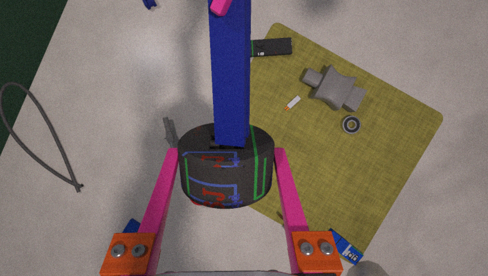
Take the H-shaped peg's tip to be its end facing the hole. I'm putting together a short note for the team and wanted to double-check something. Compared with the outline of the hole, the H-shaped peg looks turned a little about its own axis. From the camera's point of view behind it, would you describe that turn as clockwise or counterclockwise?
Clockwise
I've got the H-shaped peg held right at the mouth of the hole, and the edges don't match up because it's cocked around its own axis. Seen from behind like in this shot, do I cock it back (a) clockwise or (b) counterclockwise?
b
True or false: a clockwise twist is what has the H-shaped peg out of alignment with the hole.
True
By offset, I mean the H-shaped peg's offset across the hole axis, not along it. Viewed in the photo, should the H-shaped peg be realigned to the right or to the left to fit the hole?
Left
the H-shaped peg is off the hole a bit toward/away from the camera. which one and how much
toward, 2.7 mm
